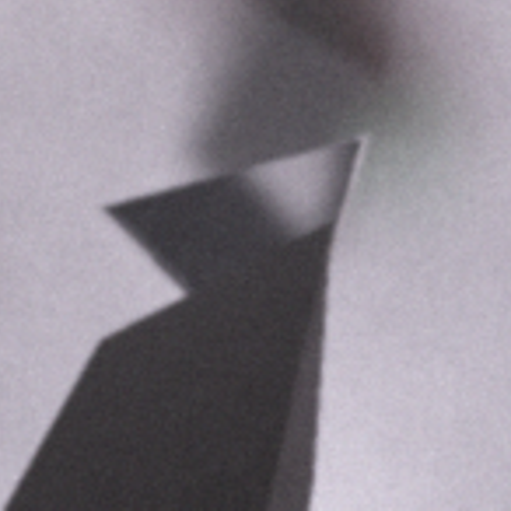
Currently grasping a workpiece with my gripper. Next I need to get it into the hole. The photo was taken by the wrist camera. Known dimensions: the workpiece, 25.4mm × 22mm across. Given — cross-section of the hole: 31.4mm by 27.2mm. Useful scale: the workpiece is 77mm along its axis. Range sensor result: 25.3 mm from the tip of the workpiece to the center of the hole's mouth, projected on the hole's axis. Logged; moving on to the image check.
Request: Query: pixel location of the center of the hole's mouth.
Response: [251, 249]
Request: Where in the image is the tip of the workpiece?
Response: [250, 344]
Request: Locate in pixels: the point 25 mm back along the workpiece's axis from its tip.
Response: [207, 478]
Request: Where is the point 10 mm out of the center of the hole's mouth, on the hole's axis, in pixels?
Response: [242, 286]
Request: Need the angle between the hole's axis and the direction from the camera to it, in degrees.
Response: 23°
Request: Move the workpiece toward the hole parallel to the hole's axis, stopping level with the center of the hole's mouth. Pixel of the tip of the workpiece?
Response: [273, 241]
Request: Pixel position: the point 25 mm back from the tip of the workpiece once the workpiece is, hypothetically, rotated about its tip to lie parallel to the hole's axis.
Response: [217, 491]
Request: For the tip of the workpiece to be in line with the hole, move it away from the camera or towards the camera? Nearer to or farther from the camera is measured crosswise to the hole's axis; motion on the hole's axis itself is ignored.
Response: away
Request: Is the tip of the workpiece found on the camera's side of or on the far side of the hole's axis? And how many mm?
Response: camera's side, 1.4 mm
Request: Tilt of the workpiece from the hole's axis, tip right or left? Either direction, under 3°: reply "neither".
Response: neither
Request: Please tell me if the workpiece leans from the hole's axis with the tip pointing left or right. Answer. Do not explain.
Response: right
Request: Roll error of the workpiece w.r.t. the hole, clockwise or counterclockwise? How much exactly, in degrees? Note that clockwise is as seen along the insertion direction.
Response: counterclockwise, 12°
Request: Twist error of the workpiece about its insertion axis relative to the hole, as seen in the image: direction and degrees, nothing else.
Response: counterclockwise 12°
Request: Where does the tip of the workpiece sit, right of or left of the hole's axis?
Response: right
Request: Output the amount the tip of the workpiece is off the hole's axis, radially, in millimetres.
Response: 2.6 mm
